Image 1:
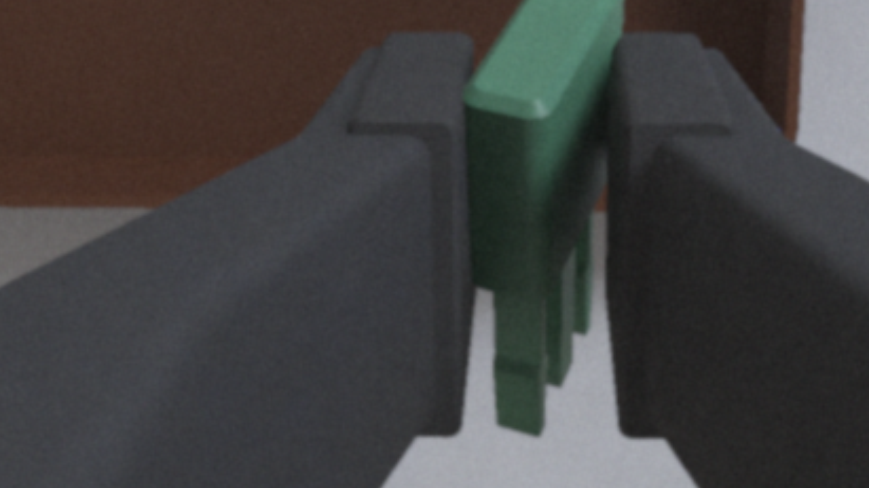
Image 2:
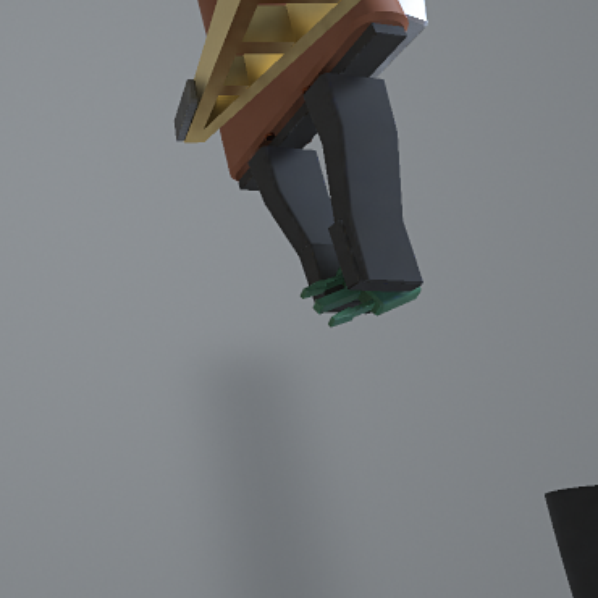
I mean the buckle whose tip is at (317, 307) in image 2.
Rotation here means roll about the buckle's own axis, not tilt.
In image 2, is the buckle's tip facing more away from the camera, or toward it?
toward
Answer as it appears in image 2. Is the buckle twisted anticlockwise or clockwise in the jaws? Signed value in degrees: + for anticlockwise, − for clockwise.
20
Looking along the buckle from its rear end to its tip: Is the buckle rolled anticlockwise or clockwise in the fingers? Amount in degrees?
clockwise, 20°
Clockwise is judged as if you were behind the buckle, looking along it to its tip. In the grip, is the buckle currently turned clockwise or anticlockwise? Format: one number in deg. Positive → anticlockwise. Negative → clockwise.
-20
